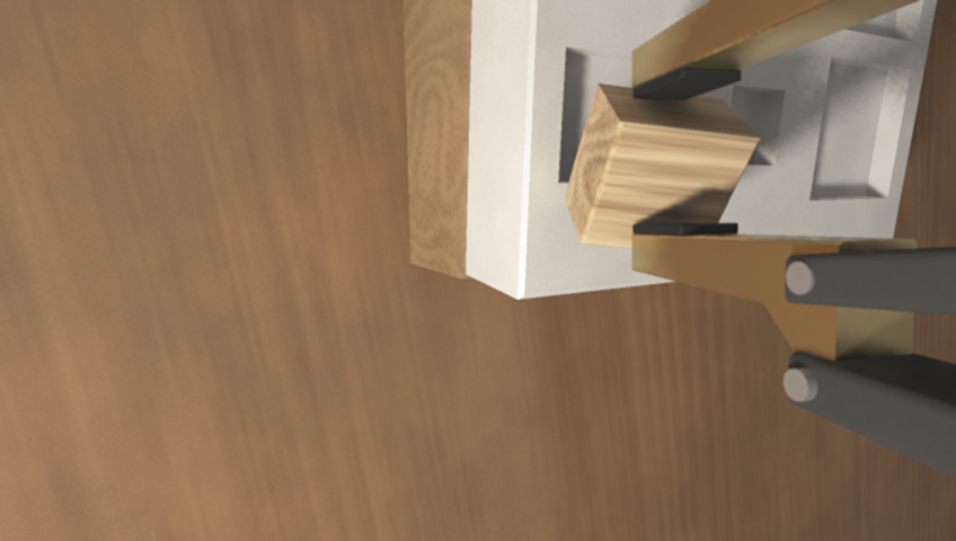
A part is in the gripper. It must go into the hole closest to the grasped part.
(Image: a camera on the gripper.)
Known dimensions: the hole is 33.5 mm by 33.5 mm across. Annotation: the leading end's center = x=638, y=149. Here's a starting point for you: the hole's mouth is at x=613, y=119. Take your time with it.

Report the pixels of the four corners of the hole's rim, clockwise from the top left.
x=565, y=46, x=666, y=58, x=655, y=182, x=558, y=183
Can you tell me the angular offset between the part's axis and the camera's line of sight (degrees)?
33
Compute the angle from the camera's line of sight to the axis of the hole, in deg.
40
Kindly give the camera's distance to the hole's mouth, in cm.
16.4 cm
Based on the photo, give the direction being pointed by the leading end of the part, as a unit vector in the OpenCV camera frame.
[-0.06, -0.63, 0.77]
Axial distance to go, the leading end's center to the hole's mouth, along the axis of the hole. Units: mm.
13 mm
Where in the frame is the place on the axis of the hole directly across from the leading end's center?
x=648, y=118
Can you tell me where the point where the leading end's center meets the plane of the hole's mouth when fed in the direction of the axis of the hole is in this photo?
x=604, y=148
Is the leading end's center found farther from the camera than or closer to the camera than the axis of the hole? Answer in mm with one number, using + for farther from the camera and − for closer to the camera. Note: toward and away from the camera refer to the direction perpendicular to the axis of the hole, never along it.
-3
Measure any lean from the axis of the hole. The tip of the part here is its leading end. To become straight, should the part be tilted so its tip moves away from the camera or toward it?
It should be tilted so its tip moves toward the camera.
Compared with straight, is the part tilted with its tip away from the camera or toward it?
It's tilted with its tip away from the camera.
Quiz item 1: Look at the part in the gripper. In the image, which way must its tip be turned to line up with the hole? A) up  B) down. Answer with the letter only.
B
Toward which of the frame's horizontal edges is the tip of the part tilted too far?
Toward the top edge
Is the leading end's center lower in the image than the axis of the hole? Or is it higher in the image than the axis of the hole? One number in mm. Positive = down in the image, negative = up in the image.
+8
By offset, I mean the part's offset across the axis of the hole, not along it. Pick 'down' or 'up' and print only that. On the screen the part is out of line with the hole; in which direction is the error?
down
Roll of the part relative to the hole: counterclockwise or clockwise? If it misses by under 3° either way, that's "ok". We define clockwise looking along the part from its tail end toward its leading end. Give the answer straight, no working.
ok
